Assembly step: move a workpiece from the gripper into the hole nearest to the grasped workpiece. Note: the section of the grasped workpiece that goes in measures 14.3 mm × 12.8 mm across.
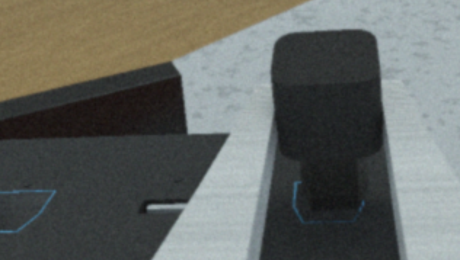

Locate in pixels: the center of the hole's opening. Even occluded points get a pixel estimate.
(328, 201)
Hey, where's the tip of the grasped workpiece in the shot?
(335, 187)
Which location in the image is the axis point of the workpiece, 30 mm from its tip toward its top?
(326, 76)
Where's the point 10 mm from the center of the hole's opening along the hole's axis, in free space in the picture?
(326, 161)
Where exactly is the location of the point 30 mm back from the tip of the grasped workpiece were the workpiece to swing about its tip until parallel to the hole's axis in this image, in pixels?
(330, 61)
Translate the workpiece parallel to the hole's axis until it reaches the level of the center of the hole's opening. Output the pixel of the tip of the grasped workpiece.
(336, 200)
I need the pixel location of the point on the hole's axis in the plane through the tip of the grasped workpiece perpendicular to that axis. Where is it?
(327, 187)
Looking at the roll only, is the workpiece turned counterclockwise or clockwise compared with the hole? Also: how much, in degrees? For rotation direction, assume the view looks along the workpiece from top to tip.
0 degrees
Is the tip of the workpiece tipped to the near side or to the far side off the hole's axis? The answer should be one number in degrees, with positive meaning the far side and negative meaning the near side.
11
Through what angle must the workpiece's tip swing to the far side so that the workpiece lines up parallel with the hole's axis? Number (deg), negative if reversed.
-11
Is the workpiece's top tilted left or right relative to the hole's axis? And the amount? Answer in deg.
left, 2 degrees
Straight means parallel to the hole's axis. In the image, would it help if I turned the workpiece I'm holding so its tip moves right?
No
